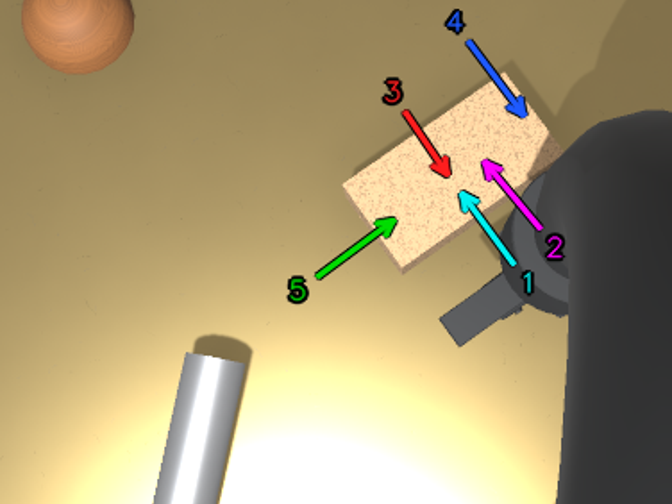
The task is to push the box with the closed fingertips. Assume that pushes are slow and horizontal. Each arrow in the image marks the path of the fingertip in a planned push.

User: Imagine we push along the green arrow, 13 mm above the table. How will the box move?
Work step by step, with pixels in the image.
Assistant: The push goes from [318, 276] to [393, 220].
In the image, it goes mostly right.
The center of mass is at [452, 175].
The push's line passes through the center of mass.
Pushing right, through the center of mass, slides it with almost no turn.
Answer: It slides along with almost no turn.
